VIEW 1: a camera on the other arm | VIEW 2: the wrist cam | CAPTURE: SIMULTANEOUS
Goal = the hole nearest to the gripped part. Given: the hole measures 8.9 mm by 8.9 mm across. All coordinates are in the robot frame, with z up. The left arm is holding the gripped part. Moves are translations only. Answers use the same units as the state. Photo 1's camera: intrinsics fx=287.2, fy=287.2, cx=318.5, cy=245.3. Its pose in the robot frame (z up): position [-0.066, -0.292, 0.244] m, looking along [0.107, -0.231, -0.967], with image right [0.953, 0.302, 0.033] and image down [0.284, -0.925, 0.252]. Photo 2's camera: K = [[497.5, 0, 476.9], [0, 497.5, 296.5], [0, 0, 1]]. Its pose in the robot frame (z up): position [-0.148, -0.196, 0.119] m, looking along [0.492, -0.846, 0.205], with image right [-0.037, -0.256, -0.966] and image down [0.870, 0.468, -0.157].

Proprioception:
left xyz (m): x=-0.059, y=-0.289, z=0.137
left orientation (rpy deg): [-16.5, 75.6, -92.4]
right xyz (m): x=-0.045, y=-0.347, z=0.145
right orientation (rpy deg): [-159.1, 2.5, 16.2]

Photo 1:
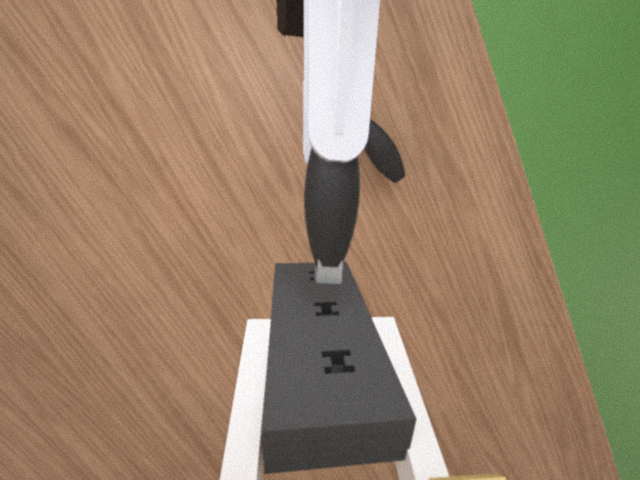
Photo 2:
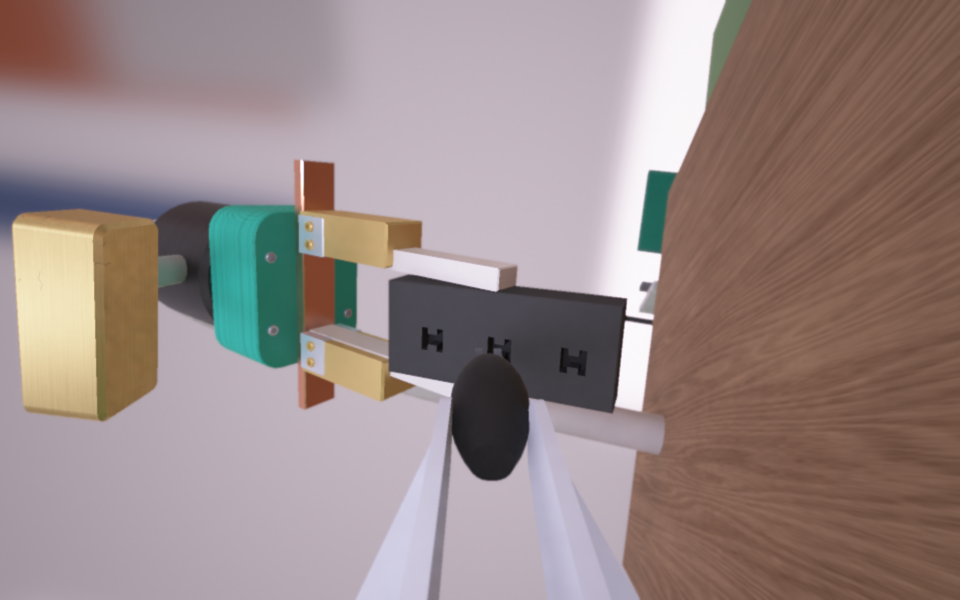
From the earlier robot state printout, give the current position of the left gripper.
x=-0.059, y=-0.289, z=0.137
